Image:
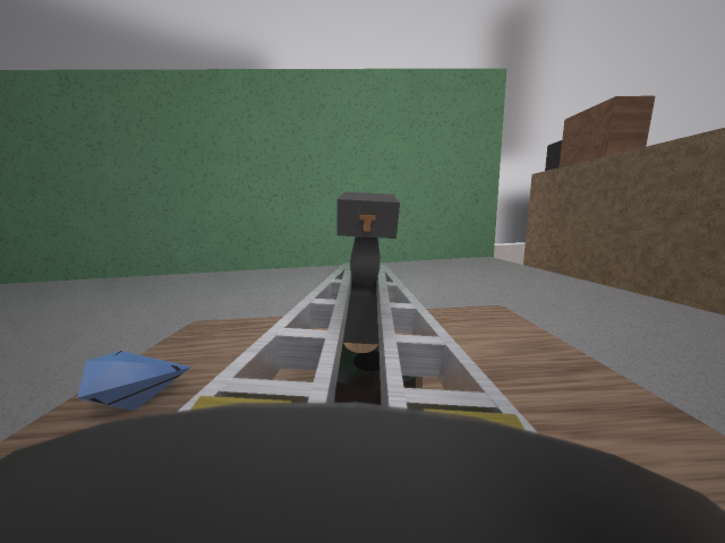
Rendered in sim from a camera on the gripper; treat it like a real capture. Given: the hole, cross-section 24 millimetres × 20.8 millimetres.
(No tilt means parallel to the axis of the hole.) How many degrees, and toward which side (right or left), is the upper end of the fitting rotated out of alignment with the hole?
5° to the right
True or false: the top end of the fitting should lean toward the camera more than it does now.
False
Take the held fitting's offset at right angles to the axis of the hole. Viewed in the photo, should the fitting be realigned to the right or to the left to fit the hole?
Right
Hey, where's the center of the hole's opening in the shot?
[371, 360]
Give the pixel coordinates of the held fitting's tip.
[360, 341]
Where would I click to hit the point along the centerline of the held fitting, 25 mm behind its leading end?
[362, 303]
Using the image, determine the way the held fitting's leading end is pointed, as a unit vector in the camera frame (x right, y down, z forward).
[-0.05, 0.92, 0.39]
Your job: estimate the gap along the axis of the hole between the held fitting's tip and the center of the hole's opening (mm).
12
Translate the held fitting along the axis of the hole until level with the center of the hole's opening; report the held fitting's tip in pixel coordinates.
[361, 360]
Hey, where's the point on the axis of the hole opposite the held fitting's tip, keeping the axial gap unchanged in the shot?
[370, 341]
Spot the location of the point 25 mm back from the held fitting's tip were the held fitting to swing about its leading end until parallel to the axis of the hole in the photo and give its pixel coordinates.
[358, 299]
